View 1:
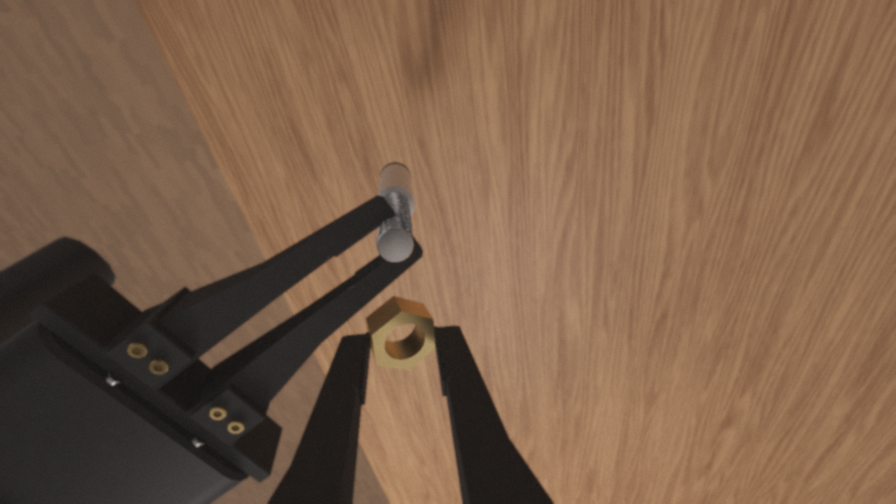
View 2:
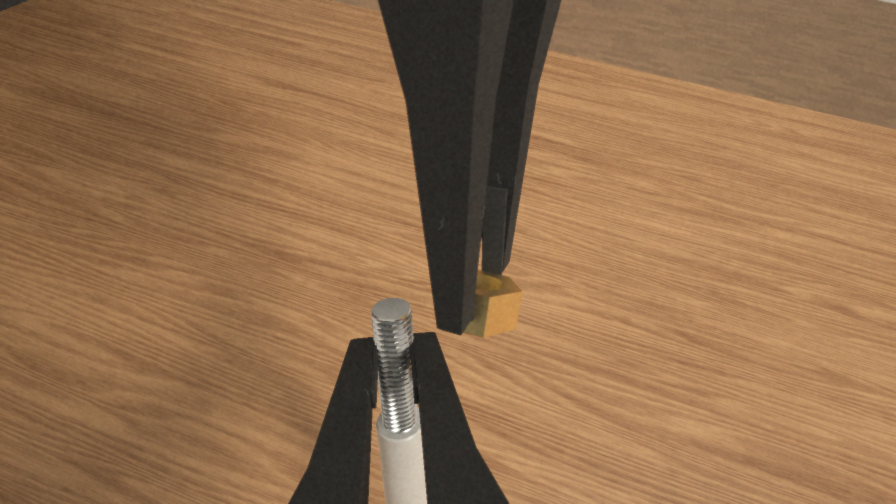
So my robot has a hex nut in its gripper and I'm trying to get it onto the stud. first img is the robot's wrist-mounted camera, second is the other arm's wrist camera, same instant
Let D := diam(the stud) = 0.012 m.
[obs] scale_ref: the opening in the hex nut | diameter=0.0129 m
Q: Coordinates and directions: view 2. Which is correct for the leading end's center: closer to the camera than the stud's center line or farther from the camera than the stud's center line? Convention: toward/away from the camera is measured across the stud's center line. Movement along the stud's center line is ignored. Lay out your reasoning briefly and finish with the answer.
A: View 2: leading end at (473, 318), stud at (391, 308)
View 1: leading end at (396, 324), stud at (395, 245)
Let g be the gap along the axis, d the offset away from view 2's camera, and s the offset to the right in view 2
s ≈ 22.2 mm
In view 2 it looks -4.8 mm out along the axis: 0.83 g + 0.56 d - 0.06 s = -4.8
In view 1 it looks 0.8 mm across the axis (right is positive): 0.84 d + 0.54 s = 0.8
Solving: g = 4.8 mm, d = -13.3 mm
=> Closer
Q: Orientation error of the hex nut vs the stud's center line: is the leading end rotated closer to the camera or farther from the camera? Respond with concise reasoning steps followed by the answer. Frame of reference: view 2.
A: Leading end at (473, 318)
10 mm back along its center line: (478, 281)
If it were straight, that would be at (474, 285)
The difference has a component of 4.6 px farther from the camera
At about 2.16 px/mm, that's 4.6 / 2.16 = 2.1 mm
Its tail end leans asin(2.1 / 10) = 12° that way, so its leading end points closer to the camera
=> Closer
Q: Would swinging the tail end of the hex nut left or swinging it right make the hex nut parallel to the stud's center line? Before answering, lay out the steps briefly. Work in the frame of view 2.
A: Leading end at (473, 318)
10 mm back along its center line: (478, 281)
If it were straight, that would be at (474, 285)
The difference has a component of 5.4 px right
At about 4.0 px/mm, that's 5.4 / 4.0 = 1.4 mm
Its tail end leans asin(1.4 / 10) = 8° that way, so its leading end points left
=> Left
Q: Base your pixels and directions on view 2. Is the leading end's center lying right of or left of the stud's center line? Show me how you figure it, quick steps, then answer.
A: Leading end at (473, 318), stud at (391, 308)
Gap along the axis ≈ 4.9 mm
Pushed straight on, it lands at (473, 334)
Its miss has a component of 80.8 px right
Scale that way ≈ 3.64 px/mm
Offset = 80.8 / 3.64 = 22.2 mm
=> Right
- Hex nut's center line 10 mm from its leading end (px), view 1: (405, 341)
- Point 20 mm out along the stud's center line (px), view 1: (394, 273)
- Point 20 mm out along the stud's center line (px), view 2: (386, 245)
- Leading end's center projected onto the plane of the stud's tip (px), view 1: (396, 316)
